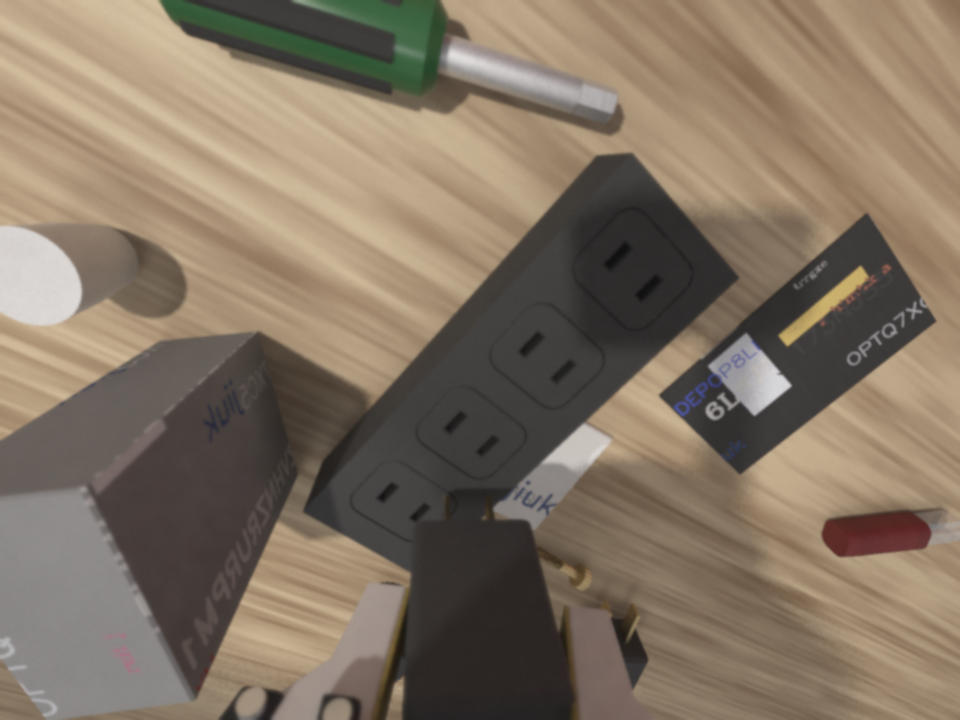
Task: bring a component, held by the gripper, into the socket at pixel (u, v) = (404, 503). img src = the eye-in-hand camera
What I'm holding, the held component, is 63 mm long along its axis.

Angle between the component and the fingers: 10 degrees
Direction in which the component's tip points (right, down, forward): [-0.09, -0.40, 0.91]
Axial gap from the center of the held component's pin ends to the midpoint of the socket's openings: 1.9 mm
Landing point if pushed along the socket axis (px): (467, 497)
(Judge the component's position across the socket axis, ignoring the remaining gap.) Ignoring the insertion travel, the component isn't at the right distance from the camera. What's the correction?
Move it farther from the camera.
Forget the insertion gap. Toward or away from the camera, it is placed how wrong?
Too much toward the camera
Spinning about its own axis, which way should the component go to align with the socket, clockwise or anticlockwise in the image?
It should go clockwise.
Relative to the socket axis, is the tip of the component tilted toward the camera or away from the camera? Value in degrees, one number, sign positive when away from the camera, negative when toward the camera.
-1
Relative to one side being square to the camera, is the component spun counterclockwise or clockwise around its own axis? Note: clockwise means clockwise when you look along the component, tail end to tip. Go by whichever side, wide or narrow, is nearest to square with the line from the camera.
Clockwise
